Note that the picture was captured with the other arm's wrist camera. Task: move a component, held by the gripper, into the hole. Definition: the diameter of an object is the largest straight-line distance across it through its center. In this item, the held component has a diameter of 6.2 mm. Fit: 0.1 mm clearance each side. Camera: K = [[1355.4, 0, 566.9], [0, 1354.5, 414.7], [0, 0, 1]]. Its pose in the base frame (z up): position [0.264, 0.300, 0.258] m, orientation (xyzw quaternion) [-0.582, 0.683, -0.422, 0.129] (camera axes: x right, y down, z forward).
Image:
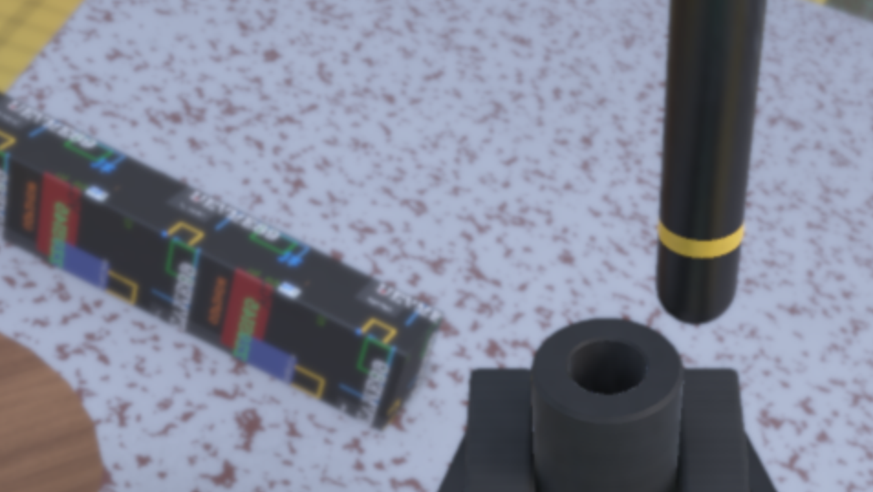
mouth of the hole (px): (607, 364)
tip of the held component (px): (693, 314)
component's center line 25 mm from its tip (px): (716, 17)
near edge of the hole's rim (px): (605, 392)
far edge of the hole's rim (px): (609, 338)
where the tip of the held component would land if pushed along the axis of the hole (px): (687, 386)
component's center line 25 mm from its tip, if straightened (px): (717, 20)
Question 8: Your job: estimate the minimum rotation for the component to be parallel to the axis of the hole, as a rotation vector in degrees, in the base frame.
[0, -1, 0]
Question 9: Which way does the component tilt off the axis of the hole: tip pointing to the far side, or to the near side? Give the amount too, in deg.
near side, 0.7°
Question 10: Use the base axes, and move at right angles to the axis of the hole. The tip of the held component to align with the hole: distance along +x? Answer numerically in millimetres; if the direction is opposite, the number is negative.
+4.4
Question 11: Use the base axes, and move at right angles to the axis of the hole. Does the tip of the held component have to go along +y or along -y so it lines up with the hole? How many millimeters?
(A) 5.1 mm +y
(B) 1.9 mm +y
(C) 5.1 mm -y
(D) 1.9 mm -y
A
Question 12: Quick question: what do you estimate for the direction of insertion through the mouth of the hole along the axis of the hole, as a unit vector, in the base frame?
[0.00, -0.34, -0.94]
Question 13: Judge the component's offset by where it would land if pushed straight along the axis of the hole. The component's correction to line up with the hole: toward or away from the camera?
Away
